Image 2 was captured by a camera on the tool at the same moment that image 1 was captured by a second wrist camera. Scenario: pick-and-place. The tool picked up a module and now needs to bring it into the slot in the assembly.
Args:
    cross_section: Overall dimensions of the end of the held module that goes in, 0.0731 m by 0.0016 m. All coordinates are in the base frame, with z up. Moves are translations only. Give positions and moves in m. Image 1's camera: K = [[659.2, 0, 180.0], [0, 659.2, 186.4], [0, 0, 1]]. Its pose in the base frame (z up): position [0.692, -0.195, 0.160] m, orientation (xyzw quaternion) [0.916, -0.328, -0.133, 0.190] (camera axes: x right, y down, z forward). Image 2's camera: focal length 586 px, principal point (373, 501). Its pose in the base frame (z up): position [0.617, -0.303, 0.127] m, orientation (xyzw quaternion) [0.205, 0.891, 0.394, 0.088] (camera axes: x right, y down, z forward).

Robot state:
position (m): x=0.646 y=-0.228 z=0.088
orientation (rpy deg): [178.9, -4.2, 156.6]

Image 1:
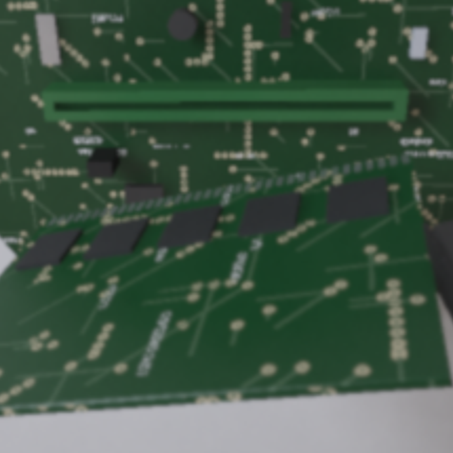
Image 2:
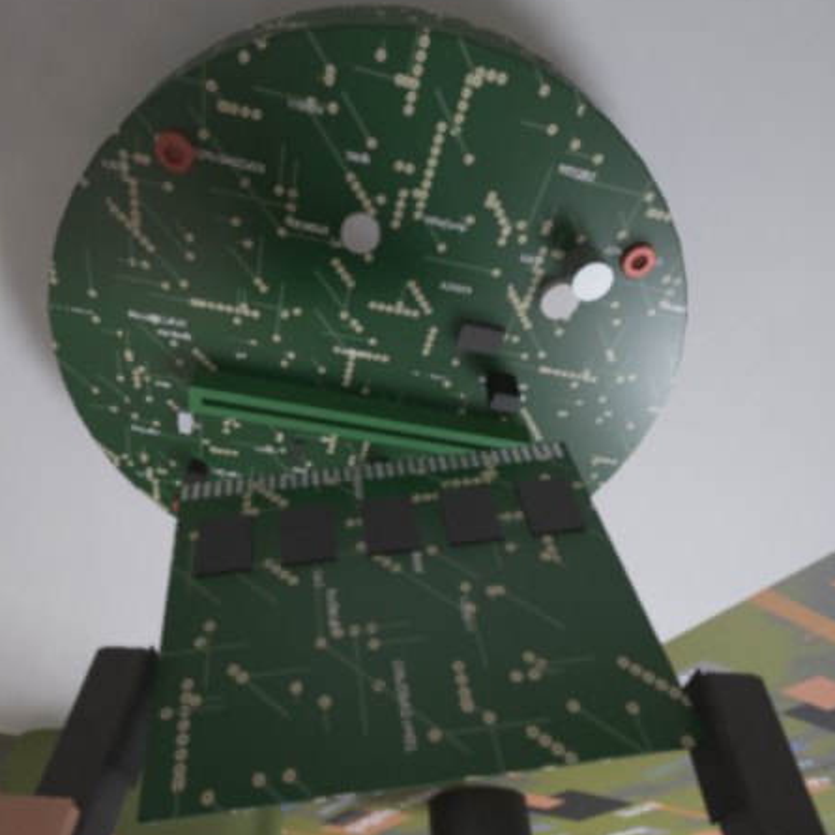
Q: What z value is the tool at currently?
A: 0.088
